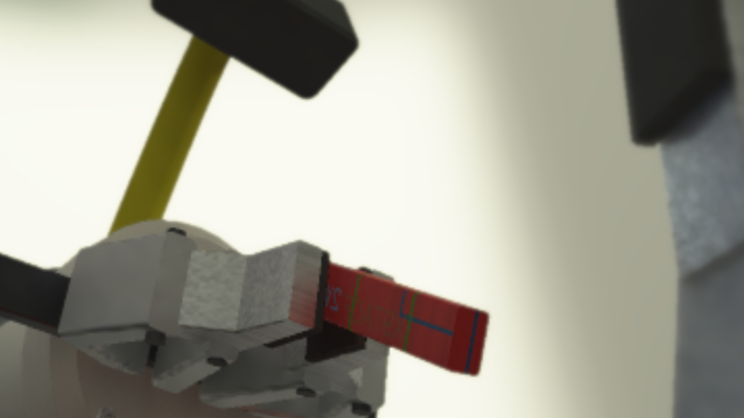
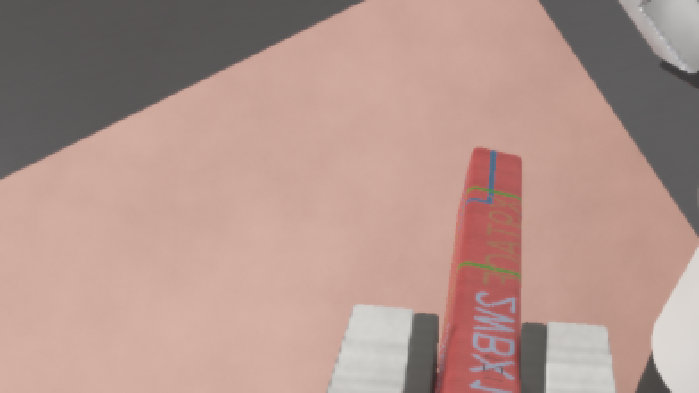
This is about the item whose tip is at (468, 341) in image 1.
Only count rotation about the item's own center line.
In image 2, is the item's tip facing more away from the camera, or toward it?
away
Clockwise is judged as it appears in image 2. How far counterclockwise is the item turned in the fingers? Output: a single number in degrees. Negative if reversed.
-8
